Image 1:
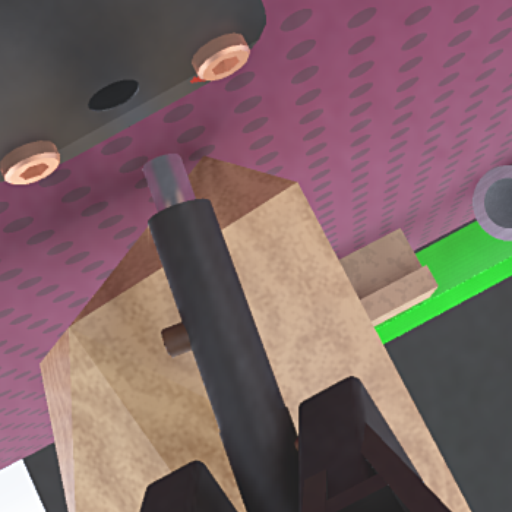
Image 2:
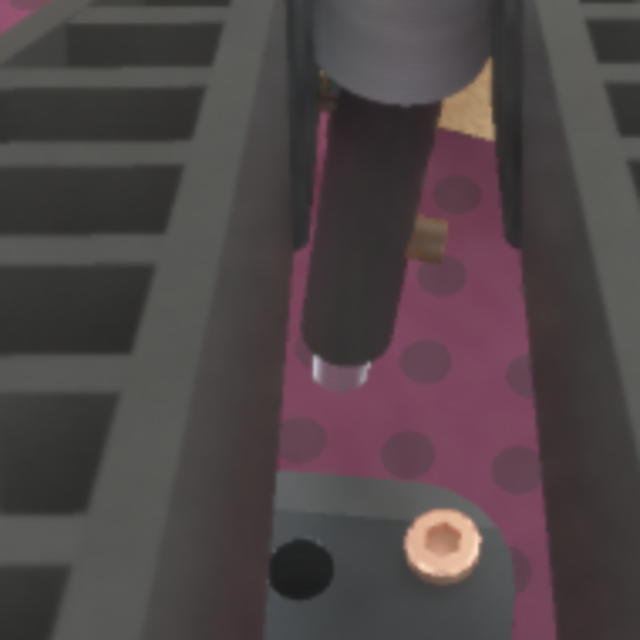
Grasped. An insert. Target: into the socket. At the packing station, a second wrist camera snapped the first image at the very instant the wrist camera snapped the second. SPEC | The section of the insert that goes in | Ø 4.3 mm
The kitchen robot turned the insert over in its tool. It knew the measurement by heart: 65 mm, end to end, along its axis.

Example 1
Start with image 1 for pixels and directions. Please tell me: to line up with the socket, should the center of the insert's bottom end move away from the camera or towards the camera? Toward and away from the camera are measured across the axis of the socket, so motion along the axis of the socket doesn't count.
towards
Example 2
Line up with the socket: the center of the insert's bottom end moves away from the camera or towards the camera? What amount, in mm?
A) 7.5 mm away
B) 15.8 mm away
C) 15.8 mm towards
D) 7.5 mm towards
C
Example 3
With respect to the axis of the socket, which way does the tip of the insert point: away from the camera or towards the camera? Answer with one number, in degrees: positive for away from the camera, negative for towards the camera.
-1.4
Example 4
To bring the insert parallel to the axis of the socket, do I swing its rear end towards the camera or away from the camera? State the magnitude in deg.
1.4° towards
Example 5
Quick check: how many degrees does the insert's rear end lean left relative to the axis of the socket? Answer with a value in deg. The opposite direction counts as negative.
7.1
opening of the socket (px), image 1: (114,95)
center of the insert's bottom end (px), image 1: (161,162)
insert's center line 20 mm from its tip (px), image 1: (223,337)
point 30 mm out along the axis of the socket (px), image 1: (265,394)
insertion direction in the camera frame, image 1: [-0.46, -0.86, 0.21]
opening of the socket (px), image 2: (300,568)
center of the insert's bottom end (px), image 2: (339,370)
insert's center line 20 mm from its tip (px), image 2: (366,216)
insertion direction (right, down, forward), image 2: [0.00, 0.70, 0.71]
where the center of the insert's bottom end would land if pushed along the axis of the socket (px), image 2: (340,384)
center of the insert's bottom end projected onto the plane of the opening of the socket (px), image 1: (153,146)
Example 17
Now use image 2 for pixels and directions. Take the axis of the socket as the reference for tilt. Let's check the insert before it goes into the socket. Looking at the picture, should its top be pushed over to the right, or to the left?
Left
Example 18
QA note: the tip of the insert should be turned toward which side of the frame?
Right
